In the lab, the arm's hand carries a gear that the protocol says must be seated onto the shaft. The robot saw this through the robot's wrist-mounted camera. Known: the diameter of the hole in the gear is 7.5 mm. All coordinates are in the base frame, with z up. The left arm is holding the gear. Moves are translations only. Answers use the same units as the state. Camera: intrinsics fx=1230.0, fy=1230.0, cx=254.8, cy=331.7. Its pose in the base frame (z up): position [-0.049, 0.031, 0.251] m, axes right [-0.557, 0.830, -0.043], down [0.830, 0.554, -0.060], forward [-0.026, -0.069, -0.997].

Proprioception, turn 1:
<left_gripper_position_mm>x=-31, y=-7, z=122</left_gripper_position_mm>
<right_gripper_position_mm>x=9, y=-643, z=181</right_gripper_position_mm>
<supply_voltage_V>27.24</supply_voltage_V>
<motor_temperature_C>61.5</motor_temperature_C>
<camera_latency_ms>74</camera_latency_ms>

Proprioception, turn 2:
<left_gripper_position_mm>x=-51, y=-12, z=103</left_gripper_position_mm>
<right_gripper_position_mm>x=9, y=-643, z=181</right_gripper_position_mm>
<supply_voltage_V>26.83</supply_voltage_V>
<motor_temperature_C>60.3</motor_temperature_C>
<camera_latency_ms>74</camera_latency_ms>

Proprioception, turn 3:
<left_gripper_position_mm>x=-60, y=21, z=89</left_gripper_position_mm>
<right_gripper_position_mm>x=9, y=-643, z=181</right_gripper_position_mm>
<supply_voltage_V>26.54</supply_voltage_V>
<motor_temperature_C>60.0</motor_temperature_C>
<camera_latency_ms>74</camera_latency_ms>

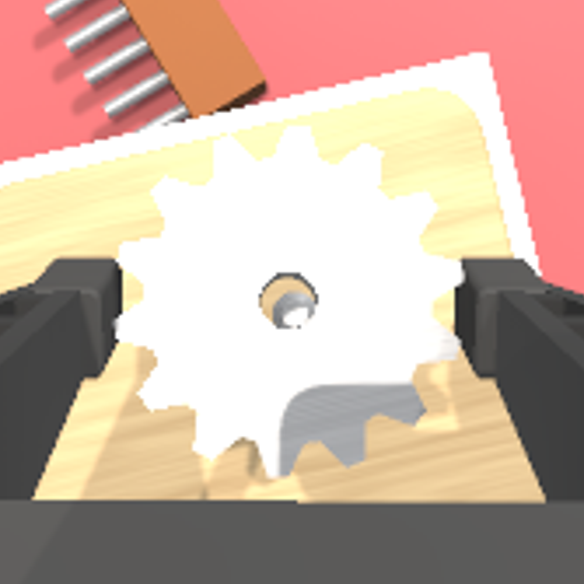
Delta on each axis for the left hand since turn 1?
x=-29, y=28, z=-33
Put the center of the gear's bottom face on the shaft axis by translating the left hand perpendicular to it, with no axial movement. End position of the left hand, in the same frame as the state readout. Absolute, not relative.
x=-60, y=22, z=89
